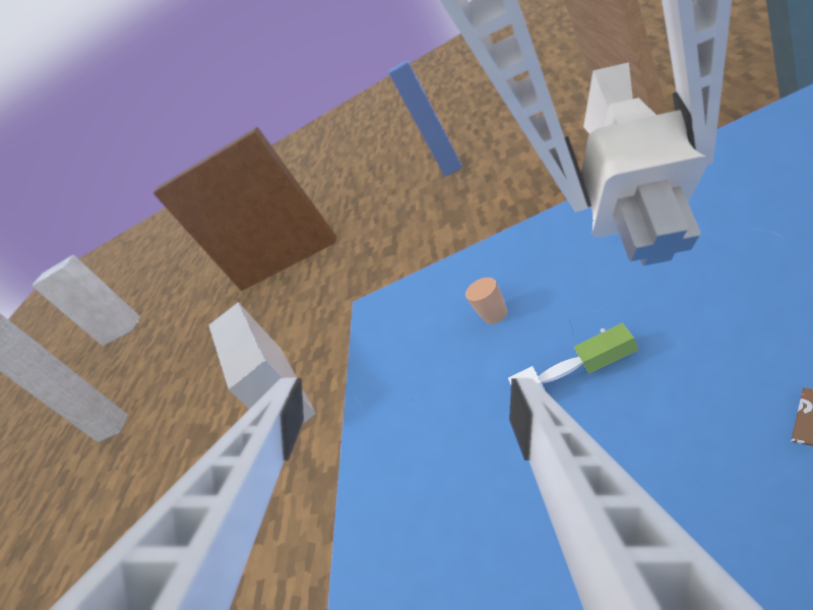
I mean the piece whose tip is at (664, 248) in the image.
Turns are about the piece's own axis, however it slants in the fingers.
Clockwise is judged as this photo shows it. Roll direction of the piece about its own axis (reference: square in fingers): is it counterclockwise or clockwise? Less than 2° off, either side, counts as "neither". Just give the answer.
clockwise
